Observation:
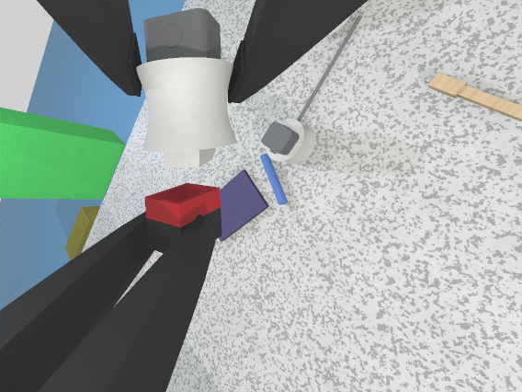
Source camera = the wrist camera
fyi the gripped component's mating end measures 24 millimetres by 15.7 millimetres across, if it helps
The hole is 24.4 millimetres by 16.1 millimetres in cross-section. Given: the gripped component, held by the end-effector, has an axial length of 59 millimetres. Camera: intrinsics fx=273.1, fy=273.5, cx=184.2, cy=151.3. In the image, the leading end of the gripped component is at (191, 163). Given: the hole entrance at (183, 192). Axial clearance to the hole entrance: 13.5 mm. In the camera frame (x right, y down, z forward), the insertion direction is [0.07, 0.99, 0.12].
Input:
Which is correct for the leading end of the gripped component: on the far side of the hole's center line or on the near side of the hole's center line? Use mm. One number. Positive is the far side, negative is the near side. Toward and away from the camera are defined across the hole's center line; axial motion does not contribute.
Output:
-2.0
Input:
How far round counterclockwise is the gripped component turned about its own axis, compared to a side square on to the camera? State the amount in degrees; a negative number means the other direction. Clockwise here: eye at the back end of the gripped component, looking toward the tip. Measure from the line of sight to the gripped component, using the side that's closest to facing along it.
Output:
-21
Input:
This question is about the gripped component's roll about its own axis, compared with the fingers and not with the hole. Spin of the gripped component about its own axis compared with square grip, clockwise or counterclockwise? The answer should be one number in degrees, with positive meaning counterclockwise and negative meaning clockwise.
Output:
-22
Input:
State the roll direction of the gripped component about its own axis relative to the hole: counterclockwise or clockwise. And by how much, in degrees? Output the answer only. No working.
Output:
20° counterclockwise
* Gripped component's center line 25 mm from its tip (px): (188, 106)
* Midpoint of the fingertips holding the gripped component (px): (185, 87)
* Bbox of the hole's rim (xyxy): [151, 184, 212, 201]
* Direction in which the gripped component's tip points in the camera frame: [0.07, 0.99, 0.12]
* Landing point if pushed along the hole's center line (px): (193, 192)
